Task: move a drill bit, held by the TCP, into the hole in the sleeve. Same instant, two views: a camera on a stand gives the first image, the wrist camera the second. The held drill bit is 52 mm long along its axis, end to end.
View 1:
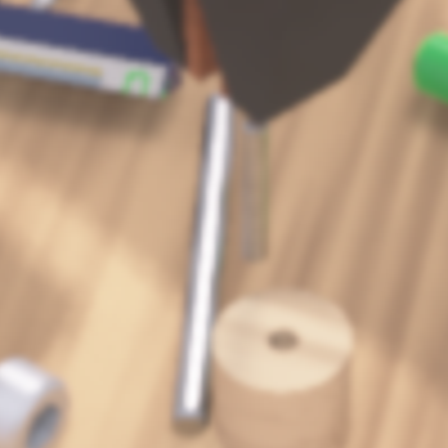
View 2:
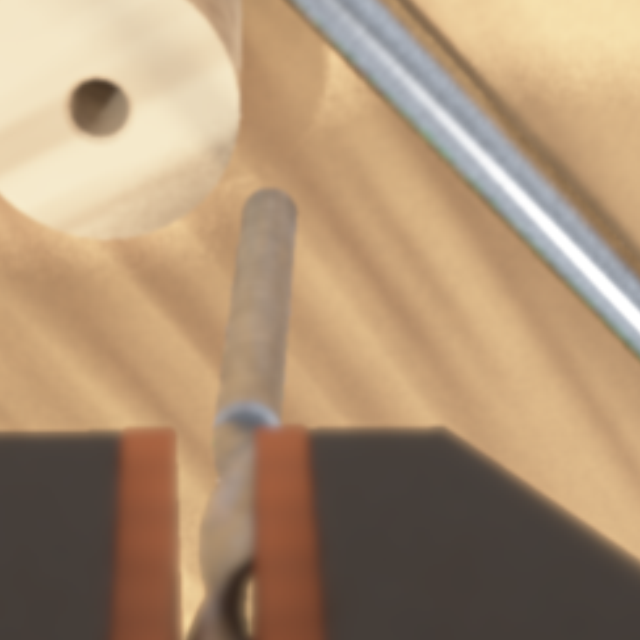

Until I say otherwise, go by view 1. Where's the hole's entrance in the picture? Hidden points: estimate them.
(282, 339)
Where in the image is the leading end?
(255, 255)
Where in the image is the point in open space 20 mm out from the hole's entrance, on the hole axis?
(280, 219)
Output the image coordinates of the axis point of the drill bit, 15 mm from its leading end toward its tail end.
(255, 170)
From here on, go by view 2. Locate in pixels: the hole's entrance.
(98, 110)
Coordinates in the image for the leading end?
(270, 210)
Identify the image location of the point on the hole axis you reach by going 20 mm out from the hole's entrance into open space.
(68, 285)
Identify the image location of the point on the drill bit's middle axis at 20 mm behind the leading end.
(250, 395)
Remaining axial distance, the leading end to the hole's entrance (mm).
3.5 mm
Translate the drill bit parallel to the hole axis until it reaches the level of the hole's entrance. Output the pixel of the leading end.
(270, 183)
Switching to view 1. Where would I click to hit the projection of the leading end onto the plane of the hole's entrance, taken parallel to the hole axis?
(255, 275)
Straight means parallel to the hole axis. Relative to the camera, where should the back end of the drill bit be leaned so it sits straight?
Away from the camera
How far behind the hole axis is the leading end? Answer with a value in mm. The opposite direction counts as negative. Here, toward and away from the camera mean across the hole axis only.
+10.9
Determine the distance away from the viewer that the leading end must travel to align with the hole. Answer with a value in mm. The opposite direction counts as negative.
-10.9
